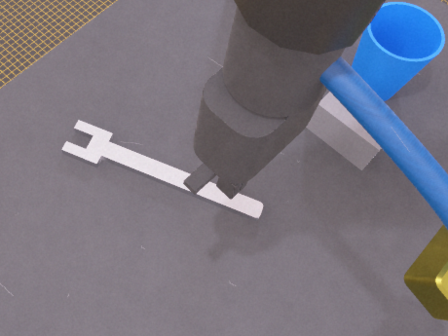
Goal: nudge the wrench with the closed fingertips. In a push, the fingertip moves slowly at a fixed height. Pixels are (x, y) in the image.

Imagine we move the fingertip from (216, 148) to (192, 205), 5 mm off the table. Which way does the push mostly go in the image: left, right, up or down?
down

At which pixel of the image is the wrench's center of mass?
(153, 170)

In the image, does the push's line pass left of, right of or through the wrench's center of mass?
Right of it

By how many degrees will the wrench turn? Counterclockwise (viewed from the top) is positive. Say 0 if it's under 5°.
-19
